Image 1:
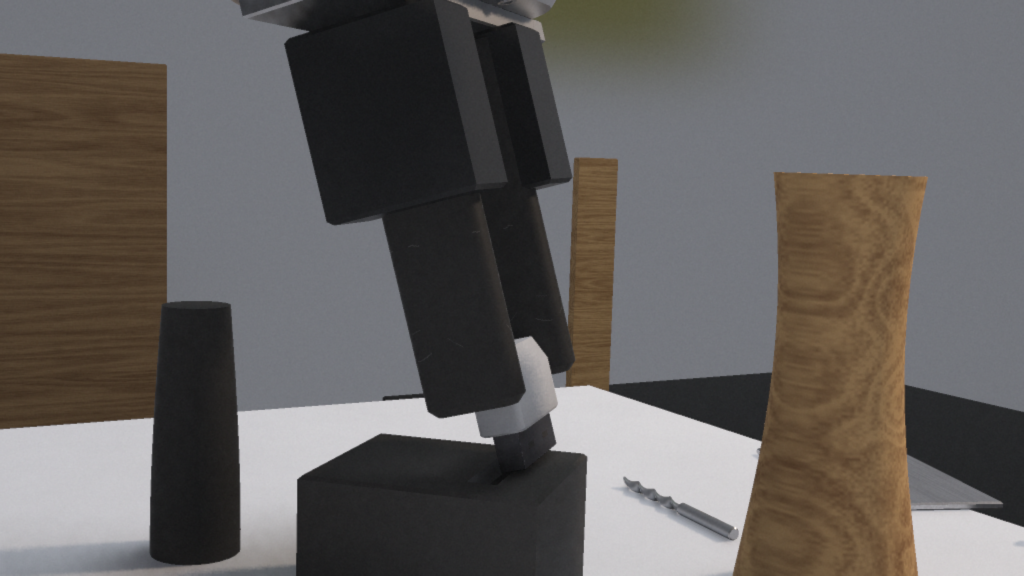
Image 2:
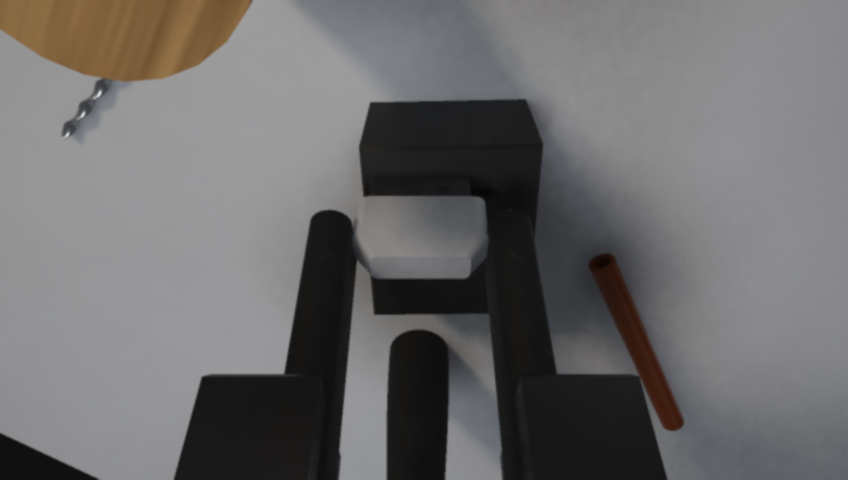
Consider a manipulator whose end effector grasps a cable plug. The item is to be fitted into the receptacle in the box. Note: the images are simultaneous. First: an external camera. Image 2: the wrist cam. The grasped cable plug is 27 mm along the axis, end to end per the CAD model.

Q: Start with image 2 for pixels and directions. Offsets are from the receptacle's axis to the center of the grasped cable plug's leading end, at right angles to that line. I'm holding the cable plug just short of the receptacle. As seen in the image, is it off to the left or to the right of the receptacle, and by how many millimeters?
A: To the left, 8.5 mm
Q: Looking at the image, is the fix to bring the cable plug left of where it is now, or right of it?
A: The fix is to bring it right.
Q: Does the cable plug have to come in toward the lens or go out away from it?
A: out
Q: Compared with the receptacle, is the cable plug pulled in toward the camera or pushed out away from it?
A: Pulled in
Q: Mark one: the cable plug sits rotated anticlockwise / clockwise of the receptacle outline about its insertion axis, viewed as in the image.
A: clockwise
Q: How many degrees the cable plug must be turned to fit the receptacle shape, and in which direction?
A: 2° counterclockwise
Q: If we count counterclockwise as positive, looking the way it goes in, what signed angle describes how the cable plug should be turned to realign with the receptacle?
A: 2°
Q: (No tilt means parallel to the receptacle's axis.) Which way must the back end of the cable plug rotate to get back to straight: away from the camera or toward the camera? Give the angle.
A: Toward the camera, 15°
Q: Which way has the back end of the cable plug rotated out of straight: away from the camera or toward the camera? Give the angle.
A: Away from the camera, 15°
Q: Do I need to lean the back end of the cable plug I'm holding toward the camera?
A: Yes.
